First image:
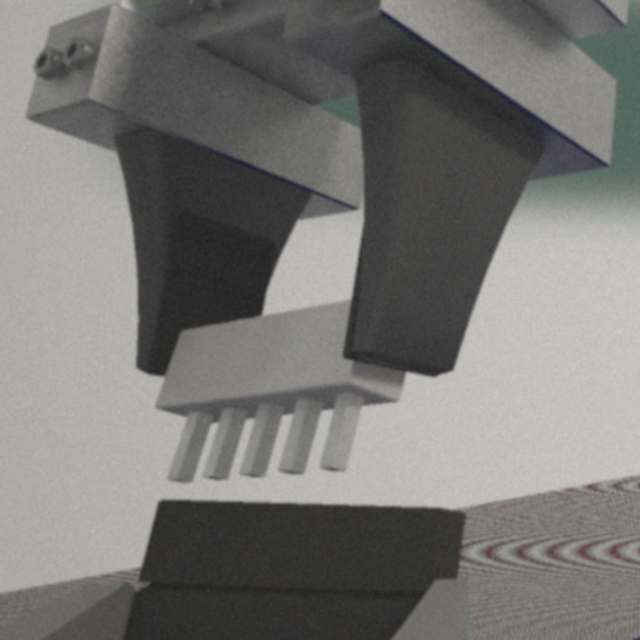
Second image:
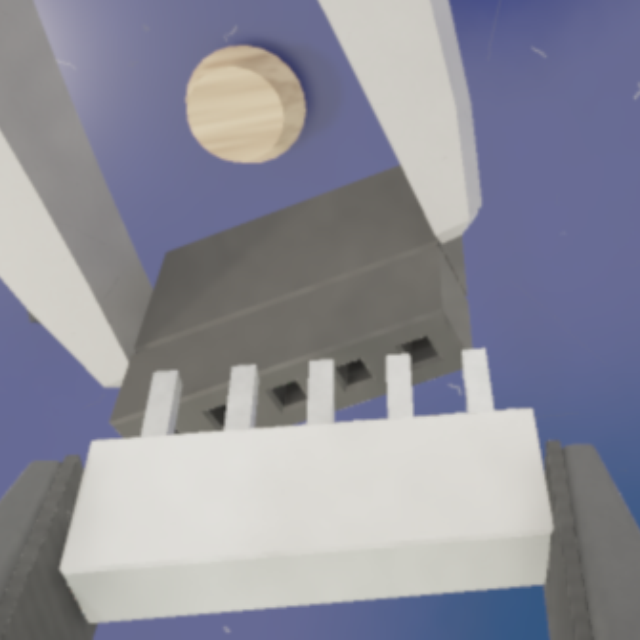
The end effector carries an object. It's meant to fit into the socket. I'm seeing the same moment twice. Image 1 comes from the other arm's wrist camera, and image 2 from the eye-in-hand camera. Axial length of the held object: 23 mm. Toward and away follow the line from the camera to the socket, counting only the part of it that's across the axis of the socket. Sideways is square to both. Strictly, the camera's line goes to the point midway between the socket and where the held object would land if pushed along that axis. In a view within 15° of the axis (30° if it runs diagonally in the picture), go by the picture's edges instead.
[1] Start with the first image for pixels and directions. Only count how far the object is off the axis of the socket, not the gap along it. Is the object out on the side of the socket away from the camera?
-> No
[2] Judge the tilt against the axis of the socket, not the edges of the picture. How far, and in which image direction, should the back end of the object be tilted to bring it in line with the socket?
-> 3° to the left
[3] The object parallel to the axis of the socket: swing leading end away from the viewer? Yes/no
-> yes
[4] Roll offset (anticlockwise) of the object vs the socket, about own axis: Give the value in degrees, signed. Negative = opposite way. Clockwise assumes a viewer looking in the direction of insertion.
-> -21
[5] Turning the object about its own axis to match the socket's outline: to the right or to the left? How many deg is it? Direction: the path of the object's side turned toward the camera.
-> right, 21°
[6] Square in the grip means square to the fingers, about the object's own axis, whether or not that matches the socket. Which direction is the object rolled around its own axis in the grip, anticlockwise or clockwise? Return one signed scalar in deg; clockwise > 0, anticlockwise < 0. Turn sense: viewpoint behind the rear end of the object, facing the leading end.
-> 0
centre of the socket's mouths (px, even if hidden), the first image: (316, 505)
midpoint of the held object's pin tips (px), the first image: (251, 475)
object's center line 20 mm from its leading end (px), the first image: (290, 344)
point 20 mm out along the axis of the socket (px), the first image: (342, 372)
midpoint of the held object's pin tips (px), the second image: (322, 367)
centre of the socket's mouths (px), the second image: (289, 396)
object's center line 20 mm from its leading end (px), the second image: (317, 543)
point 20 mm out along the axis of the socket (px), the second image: (269, 552)
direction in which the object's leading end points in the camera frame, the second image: [-0.09, -0.63, 0.77]
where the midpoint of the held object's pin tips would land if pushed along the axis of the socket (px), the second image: (324, 344)
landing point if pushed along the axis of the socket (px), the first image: (246, 500)
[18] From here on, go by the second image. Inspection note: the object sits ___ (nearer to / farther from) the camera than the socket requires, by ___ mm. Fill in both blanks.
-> Nearer to, 8 mm
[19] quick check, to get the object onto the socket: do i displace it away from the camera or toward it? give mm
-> away from the camera, 8 mm
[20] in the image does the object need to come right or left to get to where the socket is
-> left
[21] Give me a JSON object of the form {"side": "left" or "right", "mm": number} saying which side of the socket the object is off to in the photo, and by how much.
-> {"side": "right", "mm": 3}
